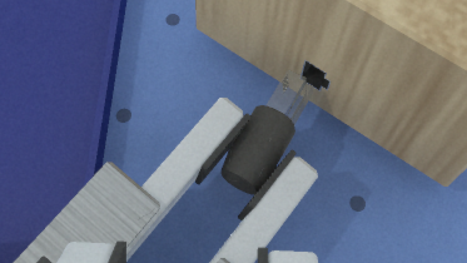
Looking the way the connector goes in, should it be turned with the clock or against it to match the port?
With it
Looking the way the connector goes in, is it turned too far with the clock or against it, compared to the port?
Against it
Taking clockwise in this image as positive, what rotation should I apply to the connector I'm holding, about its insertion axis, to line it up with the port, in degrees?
+9°
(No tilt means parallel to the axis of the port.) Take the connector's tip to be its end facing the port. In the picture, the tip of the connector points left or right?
left
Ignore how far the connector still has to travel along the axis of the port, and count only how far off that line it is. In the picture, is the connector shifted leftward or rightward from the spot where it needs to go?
It's shifted leftward.
